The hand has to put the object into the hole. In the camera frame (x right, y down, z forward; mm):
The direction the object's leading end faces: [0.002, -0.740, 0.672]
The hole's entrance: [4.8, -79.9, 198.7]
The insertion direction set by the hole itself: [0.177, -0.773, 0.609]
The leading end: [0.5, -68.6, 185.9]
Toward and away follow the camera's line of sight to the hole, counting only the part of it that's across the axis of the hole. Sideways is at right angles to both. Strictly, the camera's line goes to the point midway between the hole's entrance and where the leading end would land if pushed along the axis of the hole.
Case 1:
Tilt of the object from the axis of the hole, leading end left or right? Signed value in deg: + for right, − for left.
-9

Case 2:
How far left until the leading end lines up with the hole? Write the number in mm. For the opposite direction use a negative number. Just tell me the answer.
-2.0

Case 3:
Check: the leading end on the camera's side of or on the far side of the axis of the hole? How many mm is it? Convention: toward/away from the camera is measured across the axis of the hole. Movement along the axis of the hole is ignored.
Camera's side, 2.6 mm

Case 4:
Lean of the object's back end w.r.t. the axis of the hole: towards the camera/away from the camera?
Towards
